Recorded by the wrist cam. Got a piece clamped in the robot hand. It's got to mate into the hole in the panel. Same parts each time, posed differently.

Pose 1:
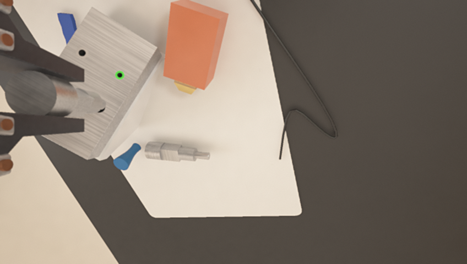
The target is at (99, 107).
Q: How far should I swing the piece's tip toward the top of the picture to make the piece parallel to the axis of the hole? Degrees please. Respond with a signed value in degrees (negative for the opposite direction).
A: -3.2
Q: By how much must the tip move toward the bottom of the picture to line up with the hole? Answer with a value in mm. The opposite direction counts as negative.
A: 2.8
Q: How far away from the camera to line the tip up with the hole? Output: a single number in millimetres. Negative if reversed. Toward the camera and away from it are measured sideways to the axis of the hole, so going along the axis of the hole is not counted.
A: 9.3
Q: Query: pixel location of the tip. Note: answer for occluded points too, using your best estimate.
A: (100, 104)

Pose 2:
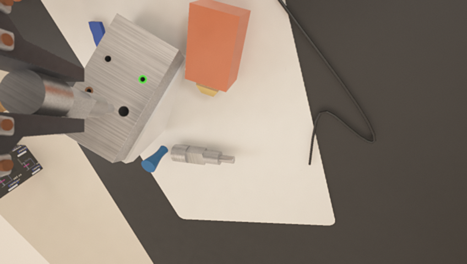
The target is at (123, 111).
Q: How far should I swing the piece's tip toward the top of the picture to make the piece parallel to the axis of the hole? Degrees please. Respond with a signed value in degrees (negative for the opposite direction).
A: 0.0
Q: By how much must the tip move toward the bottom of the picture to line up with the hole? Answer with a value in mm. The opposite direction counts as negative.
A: 0.0
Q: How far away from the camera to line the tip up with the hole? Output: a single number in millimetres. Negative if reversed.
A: 0.0
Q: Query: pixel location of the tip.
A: (109, 108)

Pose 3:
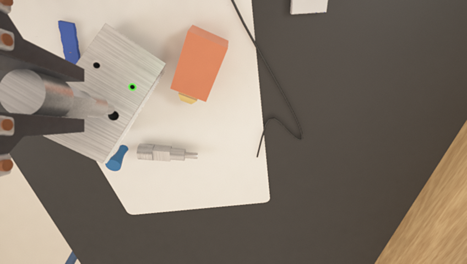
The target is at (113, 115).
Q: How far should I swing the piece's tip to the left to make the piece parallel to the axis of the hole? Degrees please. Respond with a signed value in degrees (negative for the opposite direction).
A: 21.9
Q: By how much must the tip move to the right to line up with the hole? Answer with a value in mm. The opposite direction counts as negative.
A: -0.8
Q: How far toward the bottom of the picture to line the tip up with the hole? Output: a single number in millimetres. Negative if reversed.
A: 3.8
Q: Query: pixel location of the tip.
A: (109, 108)

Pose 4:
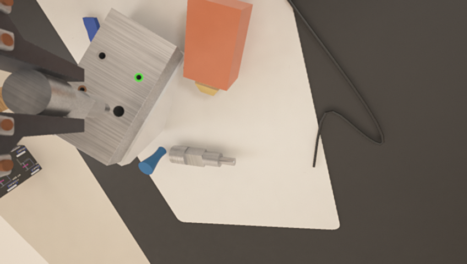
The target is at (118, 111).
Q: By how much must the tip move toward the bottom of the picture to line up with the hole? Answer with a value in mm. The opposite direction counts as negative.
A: 0.1
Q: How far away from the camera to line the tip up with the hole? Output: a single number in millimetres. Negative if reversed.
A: -4.7
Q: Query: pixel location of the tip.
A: (104, 108)

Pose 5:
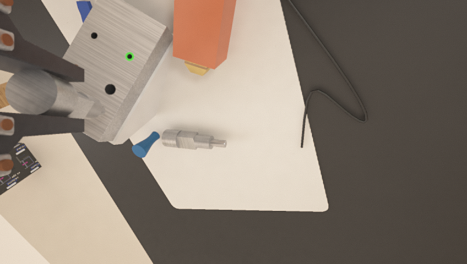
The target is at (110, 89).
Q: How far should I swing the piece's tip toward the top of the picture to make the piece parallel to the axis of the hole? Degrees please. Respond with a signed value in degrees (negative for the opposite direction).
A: 3.4
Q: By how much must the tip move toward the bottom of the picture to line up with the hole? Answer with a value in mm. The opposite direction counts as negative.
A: -19.3
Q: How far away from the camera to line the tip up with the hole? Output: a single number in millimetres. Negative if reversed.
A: 7.4
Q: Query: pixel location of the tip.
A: (99, 110)

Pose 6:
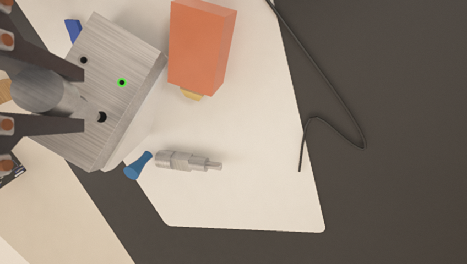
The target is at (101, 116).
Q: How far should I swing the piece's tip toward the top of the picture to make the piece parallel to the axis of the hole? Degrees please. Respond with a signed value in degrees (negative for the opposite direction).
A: 6.7
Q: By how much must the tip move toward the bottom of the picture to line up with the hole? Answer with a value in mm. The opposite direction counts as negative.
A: 0.0
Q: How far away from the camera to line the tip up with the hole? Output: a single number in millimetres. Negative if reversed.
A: 0.1
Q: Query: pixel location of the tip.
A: (94, 116)

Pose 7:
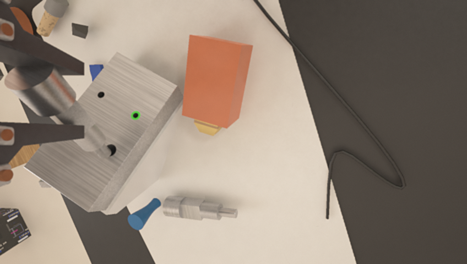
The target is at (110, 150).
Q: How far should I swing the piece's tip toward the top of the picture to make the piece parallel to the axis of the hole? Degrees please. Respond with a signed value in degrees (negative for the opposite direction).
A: 18.1
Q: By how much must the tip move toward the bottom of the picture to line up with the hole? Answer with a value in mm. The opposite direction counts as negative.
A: -3.8
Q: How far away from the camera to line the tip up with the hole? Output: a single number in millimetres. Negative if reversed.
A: 1.4
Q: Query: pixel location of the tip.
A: (105, 153)
